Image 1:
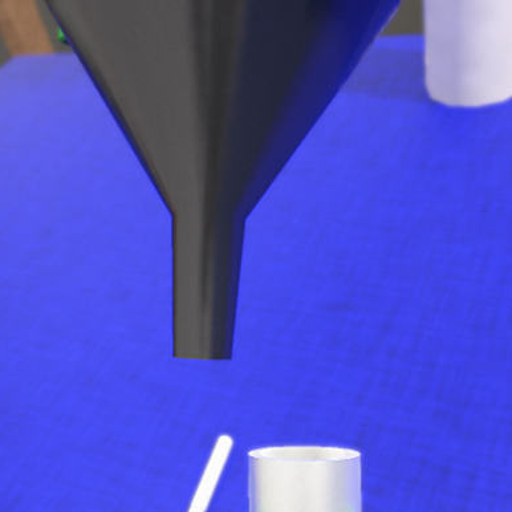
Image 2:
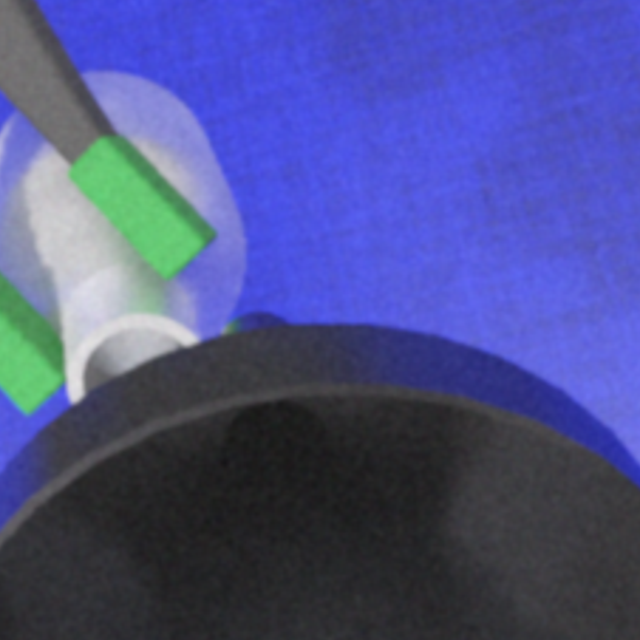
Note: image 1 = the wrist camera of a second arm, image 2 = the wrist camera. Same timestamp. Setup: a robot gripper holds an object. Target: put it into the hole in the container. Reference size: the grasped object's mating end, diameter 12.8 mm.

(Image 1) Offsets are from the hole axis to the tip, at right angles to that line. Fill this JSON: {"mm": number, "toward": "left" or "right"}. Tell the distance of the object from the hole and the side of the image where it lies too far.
{"mm": 17, "toward": "left"}

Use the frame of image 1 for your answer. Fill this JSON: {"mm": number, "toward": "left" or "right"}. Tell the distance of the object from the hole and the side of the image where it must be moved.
{"mm": 17, "toward": "right"}

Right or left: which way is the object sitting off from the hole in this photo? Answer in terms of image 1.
left

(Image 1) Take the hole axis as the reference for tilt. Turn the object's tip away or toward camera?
toward

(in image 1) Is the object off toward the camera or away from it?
away

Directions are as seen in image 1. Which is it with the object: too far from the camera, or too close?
Too far from the camera, 1 mm.

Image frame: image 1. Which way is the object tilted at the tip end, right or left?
Left

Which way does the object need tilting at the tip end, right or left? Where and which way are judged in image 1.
Right

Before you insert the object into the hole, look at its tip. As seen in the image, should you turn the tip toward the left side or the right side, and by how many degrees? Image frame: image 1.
The right side, 4 degrees
